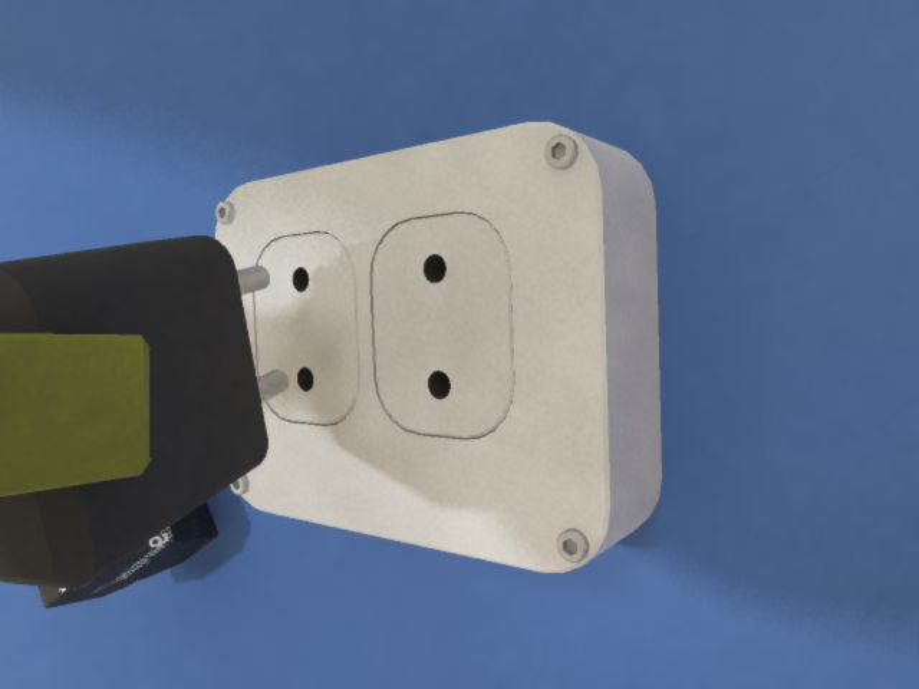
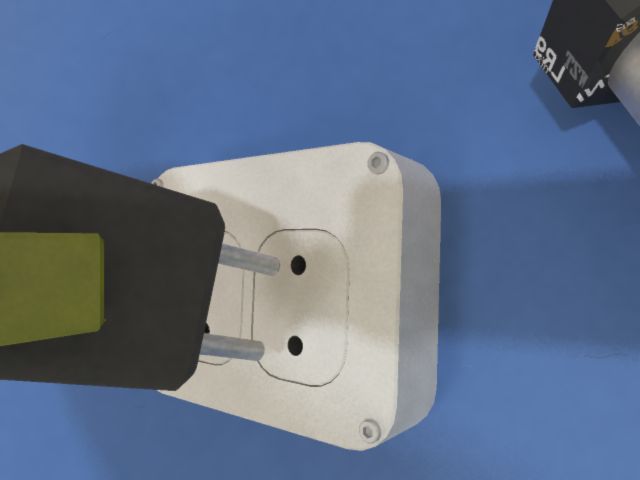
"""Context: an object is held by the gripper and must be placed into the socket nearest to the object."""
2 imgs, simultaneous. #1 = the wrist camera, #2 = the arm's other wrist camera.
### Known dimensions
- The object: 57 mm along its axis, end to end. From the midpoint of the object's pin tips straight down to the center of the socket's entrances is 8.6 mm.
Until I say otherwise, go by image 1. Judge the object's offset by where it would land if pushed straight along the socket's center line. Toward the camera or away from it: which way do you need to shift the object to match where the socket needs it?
Away
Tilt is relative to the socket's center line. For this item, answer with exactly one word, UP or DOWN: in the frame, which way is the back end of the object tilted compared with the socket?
DOWN
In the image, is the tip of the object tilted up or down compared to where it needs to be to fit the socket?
up
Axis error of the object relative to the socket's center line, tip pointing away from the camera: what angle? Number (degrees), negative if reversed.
17
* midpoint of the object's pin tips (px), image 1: (270, 329)
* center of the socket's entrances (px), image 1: (303, 329)
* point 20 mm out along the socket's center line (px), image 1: (211, 334)
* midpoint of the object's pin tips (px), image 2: (268, 308)
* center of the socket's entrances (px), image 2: (296, 305)
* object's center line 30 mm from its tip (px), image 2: (135, 283)
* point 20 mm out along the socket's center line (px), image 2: (234, 309)
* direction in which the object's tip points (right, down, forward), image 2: [0.79, 0.24, 0.57]
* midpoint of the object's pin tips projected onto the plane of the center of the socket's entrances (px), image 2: (292, 306)
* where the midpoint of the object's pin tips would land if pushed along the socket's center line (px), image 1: (307, 327)
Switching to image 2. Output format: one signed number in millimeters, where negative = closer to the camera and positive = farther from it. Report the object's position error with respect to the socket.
1
